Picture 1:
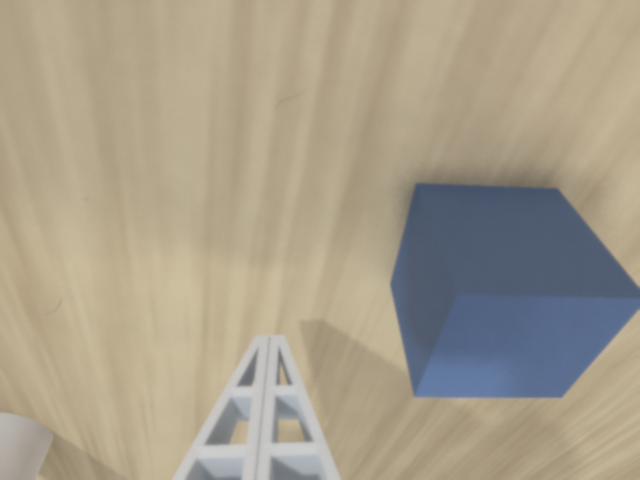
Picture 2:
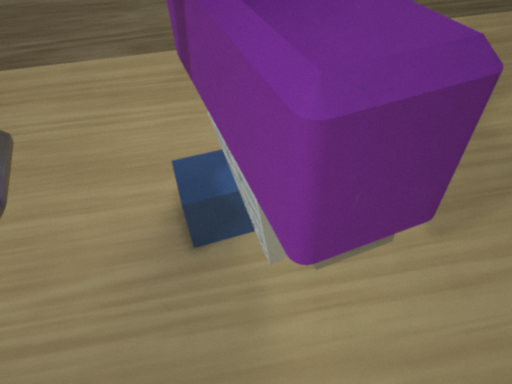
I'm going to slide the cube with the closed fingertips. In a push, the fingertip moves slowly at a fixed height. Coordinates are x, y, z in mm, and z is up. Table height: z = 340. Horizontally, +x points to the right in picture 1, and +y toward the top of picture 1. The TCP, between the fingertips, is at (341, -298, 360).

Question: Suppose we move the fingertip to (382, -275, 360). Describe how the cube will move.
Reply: It slides, and turns clockwise by about 20° (seen from above).

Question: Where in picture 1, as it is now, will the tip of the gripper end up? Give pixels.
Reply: (466, 269)

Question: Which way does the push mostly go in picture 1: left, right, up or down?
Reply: right

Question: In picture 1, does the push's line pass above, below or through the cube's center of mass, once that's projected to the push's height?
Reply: Above it

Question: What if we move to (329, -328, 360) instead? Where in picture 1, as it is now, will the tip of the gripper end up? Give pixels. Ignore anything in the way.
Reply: (239, 405)

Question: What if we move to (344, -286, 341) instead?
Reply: (282, 253)

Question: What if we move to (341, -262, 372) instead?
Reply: (249, 274)
